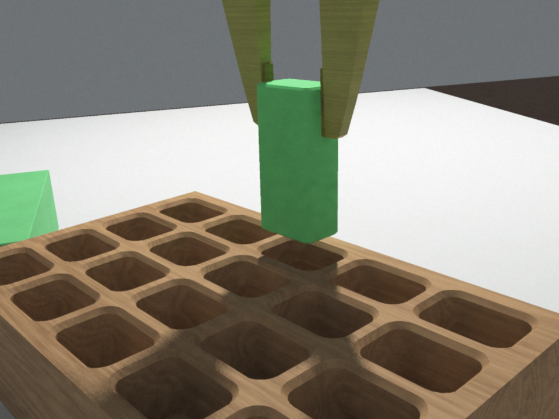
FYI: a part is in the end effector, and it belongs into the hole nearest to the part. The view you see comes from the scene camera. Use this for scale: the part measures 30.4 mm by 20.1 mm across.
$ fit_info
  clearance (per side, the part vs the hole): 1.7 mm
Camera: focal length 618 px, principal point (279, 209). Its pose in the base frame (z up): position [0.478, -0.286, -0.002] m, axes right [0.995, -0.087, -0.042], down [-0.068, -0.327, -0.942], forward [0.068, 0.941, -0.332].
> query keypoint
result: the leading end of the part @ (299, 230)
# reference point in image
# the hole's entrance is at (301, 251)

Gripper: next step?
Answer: It's lined up and straight, so slide it straight in.
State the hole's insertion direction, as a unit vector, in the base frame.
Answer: [0.00, 0.00, -1.00]
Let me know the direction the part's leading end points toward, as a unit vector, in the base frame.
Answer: [-0.02, -0.02, -1.00]
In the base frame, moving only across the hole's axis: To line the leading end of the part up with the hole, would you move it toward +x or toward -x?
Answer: +x
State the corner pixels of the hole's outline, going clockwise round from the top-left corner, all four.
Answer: (255, 249), (294, 234), (349, 253), (310, 271)
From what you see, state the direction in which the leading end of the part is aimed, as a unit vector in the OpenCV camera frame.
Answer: [0.02, 0.95, 0.31]
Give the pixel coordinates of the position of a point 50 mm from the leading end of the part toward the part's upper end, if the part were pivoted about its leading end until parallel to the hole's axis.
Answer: (295, 115)
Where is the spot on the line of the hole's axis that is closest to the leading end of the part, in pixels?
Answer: (301, 229)
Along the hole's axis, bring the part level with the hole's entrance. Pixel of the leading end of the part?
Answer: (299, 252)
